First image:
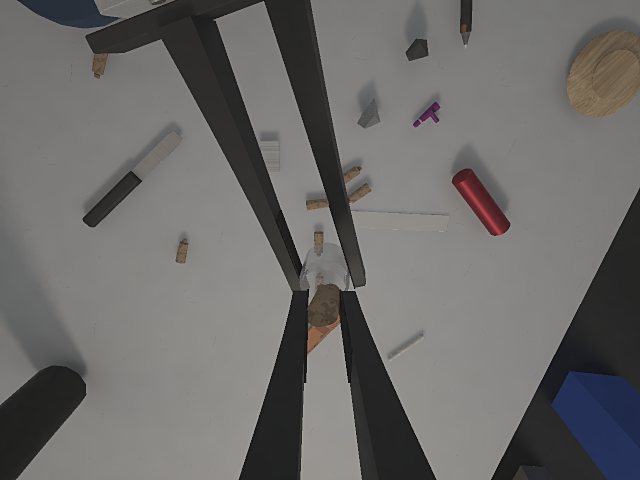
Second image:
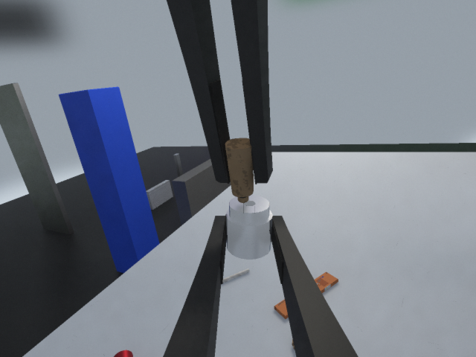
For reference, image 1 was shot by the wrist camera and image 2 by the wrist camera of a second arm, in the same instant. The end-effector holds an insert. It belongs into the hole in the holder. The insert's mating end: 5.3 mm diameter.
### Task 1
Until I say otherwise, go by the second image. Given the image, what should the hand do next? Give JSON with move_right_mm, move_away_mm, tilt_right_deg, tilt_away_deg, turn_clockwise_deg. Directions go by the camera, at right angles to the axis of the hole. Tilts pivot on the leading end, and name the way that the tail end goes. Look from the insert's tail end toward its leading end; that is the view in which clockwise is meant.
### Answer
{"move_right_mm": 2.9, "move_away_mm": 0.1, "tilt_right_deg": 3, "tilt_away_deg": 16, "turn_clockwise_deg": 0}
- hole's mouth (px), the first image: [323, 289]
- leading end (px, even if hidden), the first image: [329, 290]
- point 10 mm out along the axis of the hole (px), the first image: [321, 302]
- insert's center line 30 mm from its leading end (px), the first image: [322, 313]
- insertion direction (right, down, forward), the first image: [0.09, -0.41, 0.91]
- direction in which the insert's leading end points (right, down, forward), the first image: [0.10, -0.13, 0.99]
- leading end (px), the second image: [243, 199]
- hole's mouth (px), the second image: [249, 203]
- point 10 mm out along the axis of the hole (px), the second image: [249, 183]
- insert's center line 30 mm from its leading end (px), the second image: [239, 144]
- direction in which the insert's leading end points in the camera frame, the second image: [0.06, 0.80, 0.60]
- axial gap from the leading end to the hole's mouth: 2 mm
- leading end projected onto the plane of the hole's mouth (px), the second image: [243, 203]
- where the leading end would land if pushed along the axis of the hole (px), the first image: [329, 287]

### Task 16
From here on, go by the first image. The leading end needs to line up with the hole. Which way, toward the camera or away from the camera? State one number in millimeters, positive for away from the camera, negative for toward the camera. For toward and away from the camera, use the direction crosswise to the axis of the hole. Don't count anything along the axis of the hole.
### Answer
+1

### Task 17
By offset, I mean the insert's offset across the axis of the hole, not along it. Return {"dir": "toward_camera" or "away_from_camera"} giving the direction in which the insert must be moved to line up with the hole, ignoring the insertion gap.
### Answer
{"dir": "away_from_camera"}
